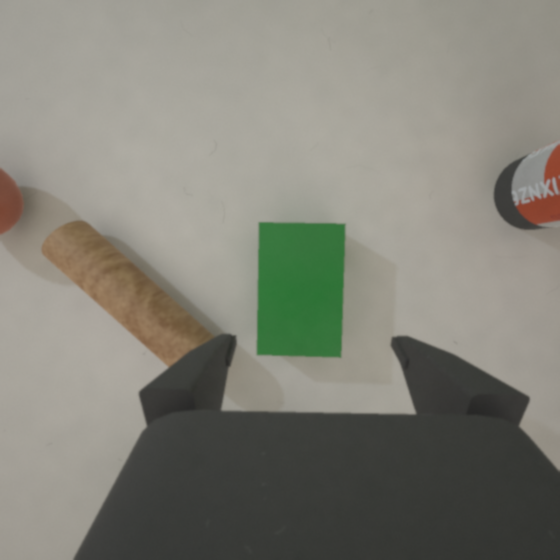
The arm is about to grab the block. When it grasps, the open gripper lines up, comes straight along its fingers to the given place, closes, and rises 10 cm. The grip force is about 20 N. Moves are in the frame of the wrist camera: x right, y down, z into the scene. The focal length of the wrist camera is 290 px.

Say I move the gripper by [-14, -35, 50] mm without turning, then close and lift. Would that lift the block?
No

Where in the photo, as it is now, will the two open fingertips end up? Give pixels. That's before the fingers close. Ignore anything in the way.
[225, 261] and [333, 262]

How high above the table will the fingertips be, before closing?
17 mm

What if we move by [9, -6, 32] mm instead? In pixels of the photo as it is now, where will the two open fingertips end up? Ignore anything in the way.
[263, 315] and [384, 316]

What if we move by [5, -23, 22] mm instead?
[253, 282] and [382, 282]

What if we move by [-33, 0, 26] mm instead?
[179, 328] and [304, 329]

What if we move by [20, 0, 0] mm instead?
[284, 339] and [438, 340]

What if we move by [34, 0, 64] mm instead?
[305, 318] and [406, 319]

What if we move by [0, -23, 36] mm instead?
[246, 282] and [365, 282]

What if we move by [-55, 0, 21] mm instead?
[129, 330] and [259, 331]

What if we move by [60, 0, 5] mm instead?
[377, 336] and [526, 337]
